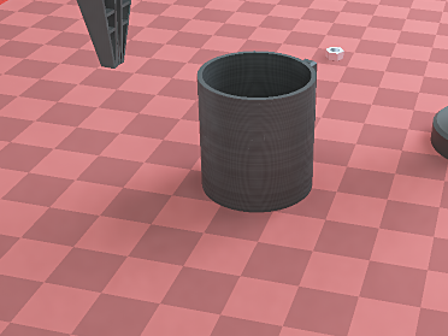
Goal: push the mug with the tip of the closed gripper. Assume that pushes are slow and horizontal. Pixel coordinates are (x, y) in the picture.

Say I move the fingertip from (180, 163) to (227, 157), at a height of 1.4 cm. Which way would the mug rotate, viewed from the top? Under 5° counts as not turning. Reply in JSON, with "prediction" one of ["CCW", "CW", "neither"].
{"prediction": "CW"}
